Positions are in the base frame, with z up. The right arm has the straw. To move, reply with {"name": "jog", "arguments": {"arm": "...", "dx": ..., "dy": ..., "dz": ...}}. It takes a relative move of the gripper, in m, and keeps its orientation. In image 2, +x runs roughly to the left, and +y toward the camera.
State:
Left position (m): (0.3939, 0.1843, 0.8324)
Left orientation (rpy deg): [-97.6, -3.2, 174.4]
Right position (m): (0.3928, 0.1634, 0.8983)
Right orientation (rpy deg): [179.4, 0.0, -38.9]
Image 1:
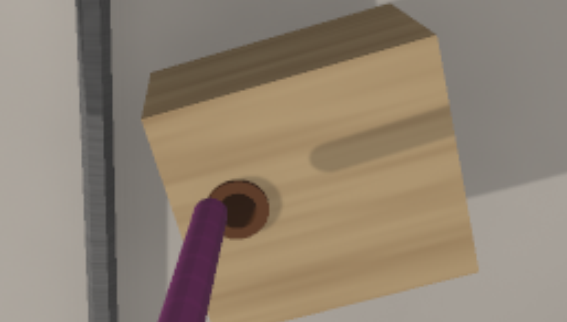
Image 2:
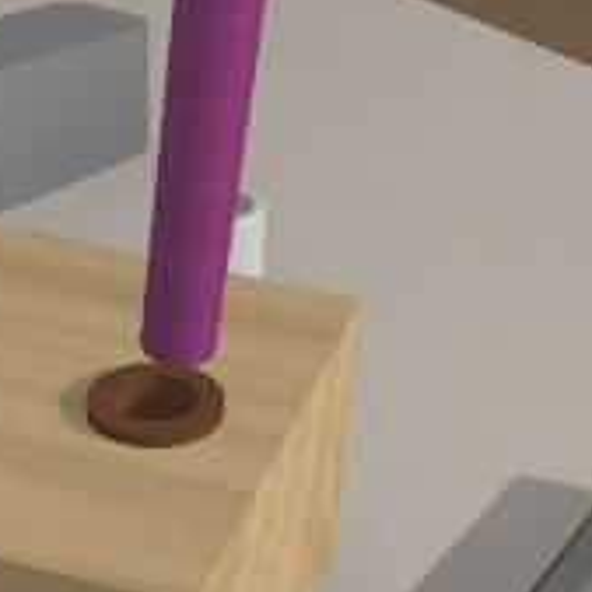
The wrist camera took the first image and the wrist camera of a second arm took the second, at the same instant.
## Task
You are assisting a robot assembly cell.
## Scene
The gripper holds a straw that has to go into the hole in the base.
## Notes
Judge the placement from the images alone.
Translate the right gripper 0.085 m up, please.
{"name": "jog", "arguments": {"arm": "right", "dx": 0.0000, "dy": 0.0000, "dz": 0.0850}}
